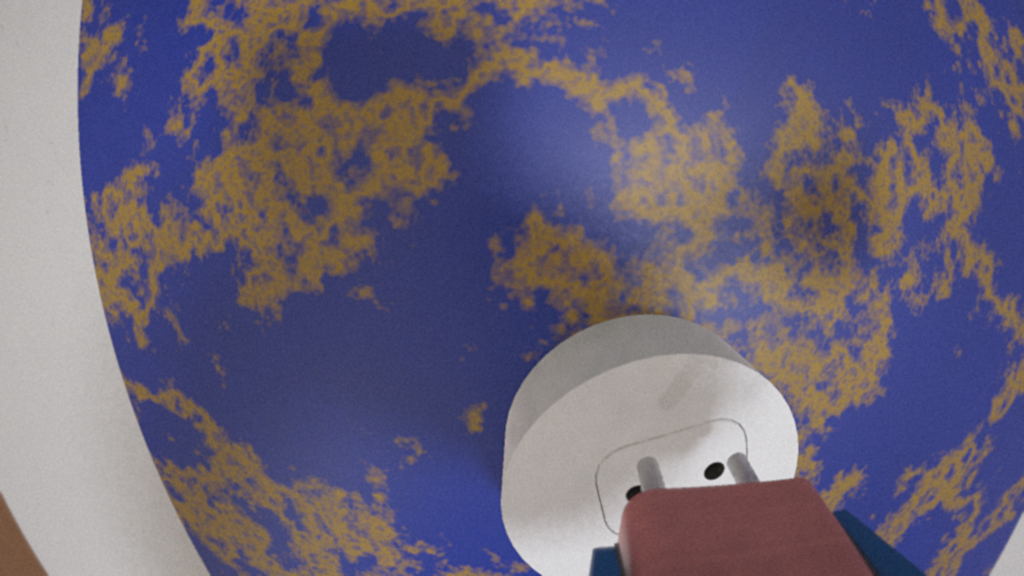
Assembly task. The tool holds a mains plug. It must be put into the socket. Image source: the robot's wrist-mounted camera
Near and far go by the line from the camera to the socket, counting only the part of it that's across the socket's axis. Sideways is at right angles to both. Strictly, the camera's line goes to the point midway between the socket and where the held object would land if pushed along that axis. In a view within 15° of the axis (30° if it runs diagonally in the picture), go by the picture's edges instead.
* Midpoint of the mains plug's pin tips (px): x=692, y=462
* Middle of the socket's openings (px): x=676, y=483
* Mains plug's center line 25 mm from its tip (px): x=726, y=548
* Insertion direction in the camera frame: [0.02, -0.24, 0.97]
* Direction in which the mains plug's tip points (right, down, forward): [0.09, -0.25, 0.96]
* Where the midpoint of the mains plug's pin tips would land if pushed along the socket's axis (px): x=678, y=436
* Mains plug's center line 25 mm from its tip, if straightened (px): x=736, y=545

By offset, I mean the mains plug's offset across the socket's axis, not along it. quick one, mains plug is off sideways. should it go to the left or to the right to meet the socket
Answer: to the left

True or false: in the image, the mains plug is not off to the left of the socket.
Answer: True

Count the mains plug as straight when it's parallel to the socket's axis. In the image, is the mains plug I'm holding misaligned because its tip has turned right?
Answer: Yes

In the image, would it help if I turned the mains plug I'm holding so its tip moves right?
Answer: No

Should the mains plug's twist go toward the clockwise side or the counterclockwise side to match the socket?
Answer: counterclockwise

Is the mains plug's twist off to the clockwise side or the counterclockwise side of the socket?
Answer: clockwise

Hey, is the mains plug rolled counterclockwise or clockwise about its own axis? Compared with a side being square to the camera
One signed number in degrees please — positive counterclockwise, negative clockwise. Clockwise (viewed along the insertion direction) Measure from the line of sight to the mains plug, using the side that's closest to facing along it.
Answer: -28

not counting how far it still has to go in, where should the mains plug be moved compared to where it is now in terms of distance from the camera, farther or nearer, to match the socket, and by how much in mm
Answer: farther, 12.0 mm

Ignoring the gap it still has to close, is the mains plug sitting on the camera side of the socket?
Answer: Yes
